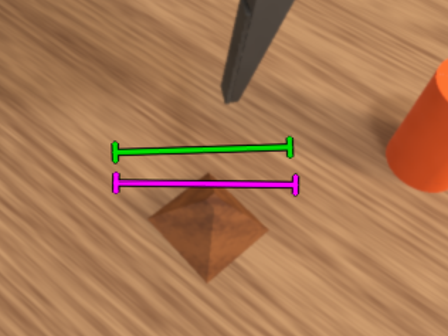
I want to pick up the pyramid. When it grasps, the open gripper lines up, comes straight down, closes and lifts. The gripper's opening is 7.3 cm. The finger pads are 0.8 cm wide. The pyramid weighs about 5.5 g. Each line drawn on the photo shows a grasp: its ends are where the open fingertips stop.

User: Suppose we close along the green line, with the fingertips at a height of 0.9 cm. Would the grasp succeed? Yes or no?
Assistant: No
